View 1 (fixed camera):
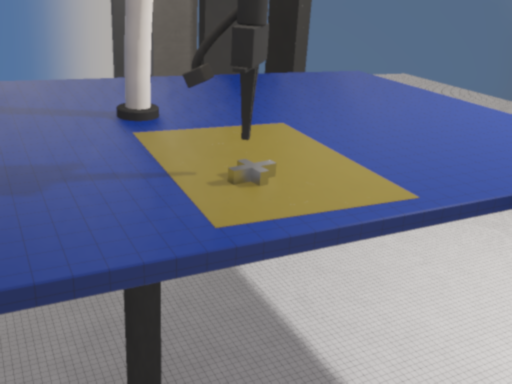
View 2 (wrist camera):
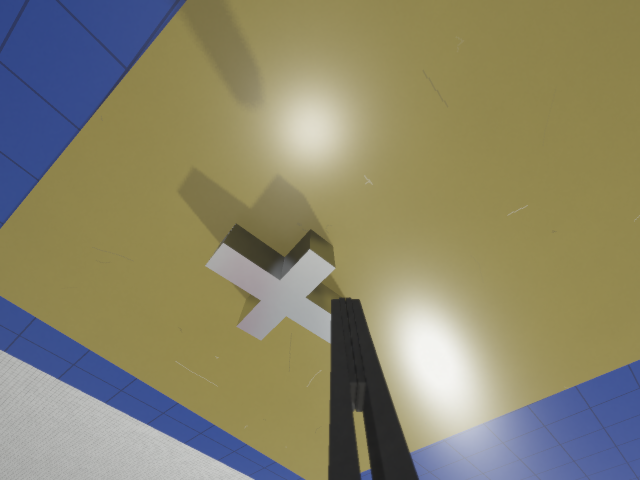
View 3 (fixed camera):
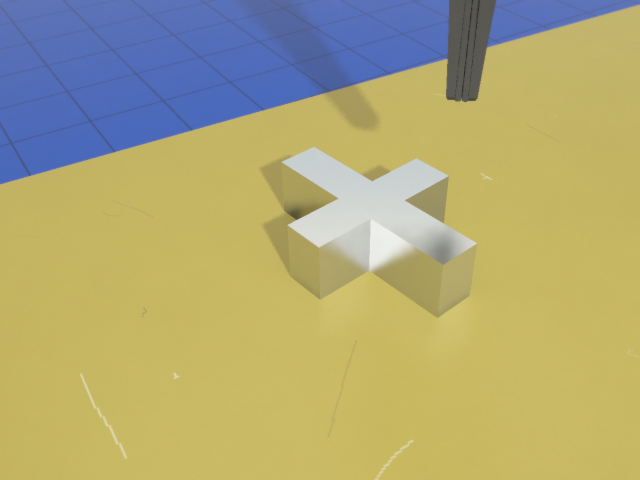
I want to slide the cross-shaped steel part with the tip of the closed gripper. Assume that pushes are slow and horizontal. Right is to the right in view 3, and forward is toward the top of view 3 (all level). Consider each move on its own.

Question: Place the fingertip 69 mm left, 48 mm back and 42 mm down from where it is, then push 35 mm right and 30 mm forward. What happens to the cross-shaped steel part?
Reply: It slides along with almost no turn.

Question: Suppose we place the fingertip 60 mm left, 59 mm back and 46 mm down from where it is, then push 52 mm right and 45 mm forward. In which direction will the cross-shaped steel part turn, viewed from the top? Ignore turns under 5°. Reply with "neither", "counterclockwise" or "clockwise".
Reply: counterclockwise

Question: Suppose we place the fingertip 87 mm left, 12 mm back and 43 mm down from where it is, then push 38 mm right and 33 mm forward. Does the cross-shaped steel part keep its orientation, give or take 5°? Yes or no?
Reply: No

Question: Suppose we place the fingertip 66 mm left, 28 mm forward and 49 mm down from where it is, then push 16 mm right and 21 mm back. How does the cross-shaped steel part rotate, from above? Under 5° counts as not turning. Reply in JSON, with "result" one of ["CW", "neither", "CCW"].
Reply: {"result": "neither"}

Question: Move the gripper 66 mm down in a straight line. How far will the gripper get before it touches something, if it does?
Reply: About 32 mm

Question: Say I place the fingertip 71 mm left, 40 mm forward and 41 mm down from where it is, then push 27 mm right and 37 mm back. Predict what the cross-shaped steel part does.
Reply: It slides along with almost no turn.
